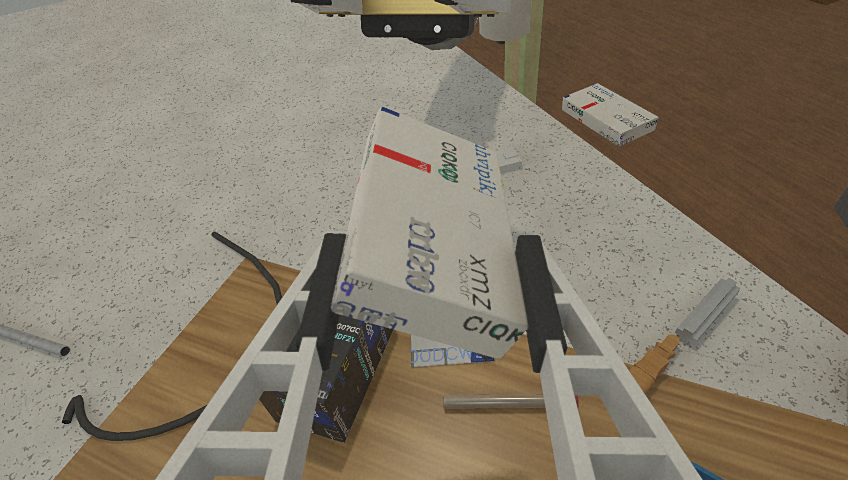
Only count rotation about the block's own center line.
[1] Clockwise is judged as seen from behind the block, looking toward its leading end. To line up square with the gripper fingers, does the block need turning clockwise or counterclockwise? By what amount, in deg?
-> counterclockwise, 23 degrees

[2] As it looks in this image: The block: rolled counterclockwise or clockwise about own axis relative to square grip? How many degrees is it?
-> clockwise, 23 degrees

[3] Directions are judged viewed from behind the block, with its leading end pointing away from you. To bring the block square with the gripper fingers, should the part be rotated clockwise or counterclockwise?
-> counterclockwise
